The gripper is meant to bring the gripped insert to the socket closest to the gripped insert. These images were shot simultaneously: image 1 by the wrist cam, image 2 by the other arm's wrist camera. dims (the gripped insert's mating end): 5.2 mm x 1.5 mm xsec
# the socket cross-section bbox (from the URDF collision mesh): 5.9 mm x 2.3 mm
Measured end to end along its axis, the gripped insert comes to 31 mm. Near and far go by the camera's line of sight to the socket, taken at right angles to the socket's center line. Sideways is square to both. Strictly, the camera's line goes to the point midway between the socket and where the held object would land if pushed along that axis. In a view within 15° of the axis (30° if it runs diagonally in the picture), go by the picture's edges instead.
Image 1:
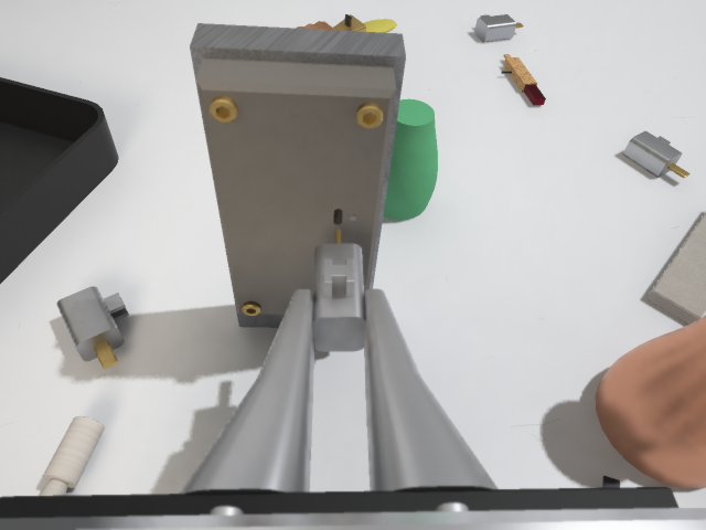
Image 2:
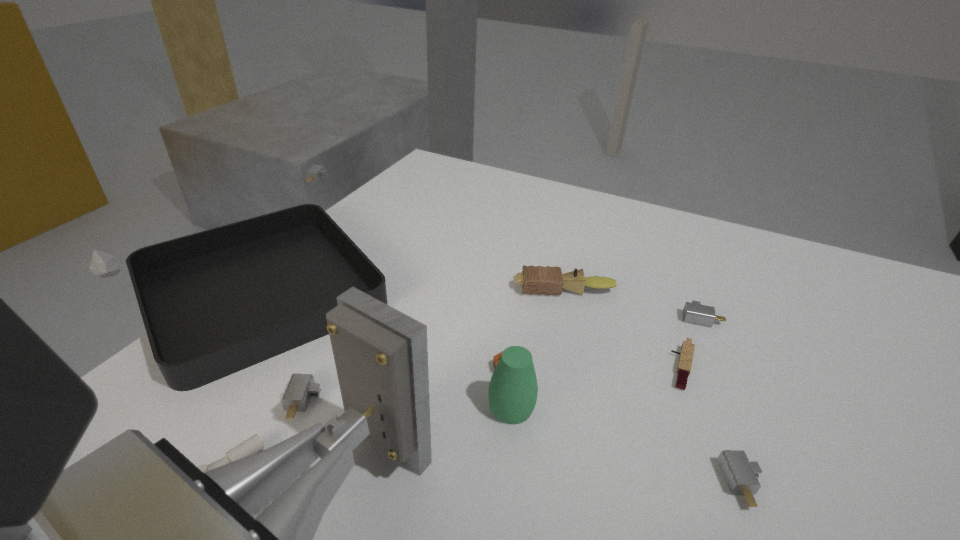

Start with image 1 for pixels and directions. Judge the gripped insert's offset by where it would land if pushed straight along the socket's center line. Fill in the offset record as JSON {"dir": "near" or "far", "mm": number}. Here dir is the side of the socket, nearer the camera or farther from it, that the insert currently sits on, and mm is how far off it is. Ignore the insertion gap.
{"dir": "far", "mm": 2.2}

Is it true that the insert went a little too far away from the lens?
Yes

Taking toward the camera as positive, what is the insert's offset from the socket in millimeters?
-2.2 mm
